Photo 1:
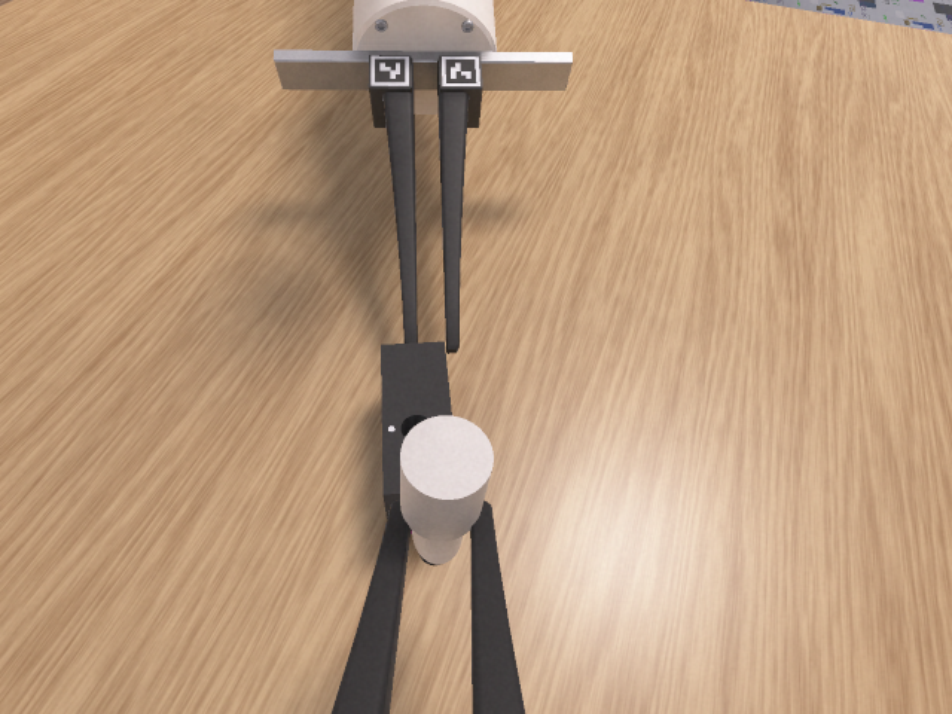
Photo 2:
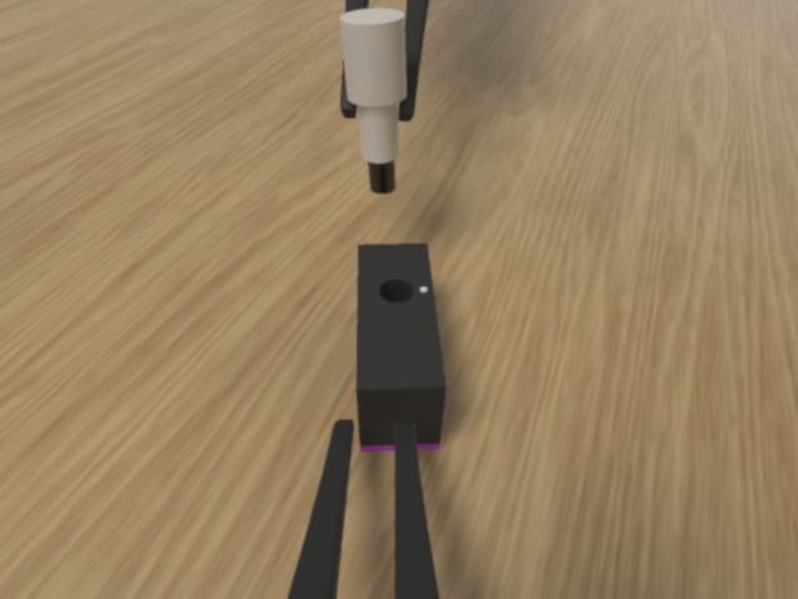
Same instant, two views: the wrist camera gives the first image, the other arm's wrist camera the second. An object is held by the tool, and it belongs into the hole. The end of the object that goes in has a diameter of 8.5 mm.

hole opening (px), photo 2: (396, 290)
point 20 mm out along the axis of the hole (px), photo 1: (414, 387)
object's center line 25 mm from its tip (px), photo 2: (378, 112)
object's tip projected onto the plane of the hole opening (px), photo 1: (435, 560)

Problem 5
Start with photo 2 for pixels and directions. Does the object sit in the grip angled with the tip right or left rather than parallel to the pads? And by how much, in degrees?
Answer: 4° right

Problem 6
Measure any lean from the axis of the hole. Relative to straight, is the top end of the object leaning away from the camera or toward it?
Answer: It leans 4 degrees away from the camera.

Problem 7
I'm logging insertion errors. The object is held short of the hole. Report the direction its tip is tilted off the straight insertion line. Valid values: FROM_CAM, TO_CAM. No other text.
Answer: TO_CAM
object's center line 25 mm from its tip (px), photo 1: (440, 511)

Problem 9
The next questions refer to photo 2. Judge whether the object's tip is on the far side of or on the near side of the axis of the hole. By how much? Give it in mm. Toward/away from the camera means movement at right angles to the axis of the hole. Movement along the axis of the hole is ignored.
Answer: 41.6 mm to the far side

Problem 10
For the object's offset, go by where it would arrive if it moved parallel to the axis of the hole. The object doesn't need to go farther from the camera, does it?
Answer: No, it doesn't.
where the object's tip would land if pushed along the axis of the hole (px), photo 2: (383, 206)

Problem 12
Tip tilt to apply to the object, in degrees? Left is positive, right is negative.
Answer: +3°

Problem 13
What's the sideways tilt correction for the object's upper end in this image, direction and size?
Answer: Right, 3°
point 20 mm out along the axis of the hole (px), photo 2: (397, 233)

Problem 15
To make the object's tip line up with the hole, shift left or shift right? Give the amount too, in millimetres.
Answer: 4.2 mm right
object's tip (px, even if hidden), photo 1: (435, 549)
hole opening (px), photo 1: (416, 428)
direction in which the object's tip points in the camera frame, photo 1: [-0.09, 0.57, 0.81]
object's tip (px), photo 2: (382, 188)
